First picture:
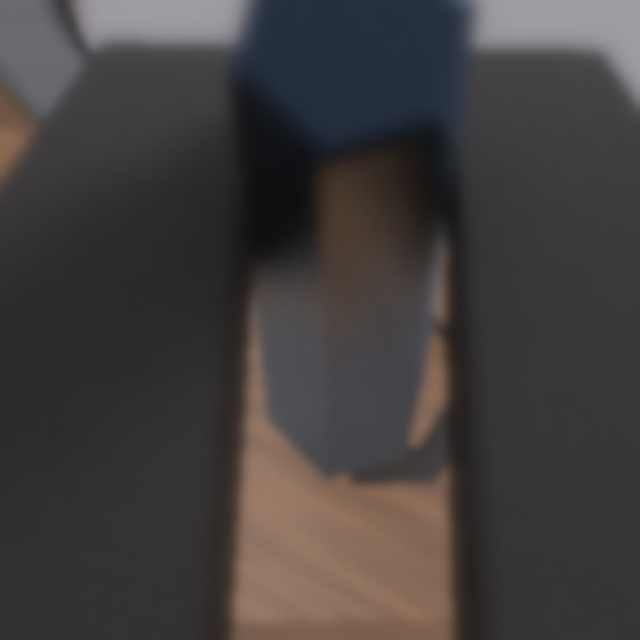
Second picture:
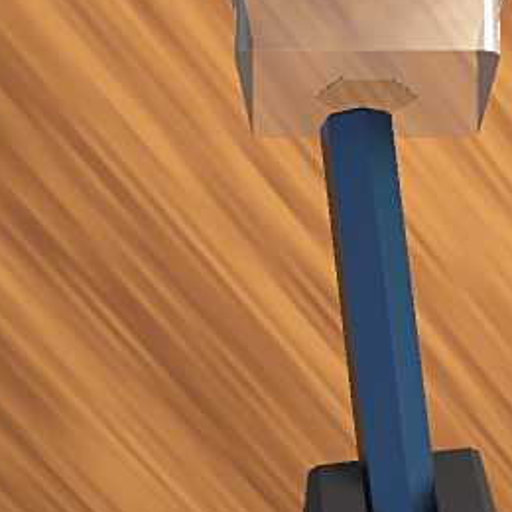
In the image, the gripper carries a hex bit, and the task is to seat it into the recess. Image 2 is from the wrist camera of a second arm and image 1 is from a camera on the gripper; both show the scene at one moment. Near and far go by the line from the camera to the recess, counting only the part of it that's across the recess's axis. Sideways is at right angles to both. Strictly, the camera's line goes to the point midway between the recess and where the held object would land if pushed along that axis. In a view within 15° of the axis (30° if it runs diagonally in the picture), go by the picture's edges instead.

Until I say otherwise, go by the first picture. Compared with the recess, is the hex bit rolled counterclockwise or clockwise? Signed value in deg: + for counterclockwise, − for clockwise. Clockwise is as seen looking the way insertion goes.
+17
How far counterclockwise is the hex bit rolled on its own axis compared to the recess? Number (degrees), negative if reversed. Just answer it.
+17
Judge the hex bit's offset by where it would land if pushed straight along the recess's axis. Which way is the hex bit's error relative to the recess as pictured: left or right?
Left
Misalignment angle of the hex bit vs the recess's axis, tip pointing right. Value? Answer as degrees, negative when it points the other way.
-4
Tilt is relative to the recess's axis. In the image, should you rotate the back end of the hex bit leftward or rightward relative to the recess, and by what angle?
Leftward, 4°
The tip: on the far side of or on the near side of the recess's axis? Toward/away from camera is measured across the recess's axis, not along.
Near side
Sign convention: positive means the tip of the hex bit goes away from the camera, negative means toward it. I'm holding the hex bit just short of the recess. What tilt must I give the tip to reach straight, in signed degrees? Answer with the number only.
-7
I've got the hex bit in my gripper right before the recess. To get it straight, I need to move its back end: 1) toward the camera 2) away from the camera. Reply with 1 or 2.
2
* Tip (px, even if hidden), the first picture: x=346, y=397
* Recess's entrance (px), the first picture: x=375, y=361
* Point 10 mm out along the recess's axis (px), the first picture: x=350, y=300
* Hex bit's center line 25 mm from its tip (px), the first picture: x=349, y=286
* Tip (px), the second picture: x=354, y=117
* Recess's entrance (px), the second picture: x=366, y=97
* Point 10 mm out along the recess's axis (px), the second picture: x=366, y=202
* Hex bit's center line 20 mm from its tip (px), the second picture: x=379, y=327
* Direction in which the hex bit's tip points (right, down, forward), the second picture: [-0.12, -0.99, 0.03]
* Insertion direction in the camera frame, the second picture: [0.00, -0.99, 0.11]
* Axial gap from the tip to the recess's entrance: 1.2 mm
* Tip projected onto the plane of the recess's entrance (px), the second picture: x=354, y=104
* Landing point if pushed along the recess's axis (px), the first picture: x=350, y=404
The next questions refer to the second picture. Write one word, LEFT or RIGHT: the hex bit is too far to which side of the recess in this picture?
LEFT
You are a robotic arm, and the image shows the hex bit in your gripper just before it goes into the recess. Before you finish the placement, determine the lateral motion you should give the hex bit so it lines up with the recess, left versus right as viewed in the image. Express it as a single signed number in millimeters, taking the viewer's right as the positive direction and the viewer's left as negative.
+1.1 mm
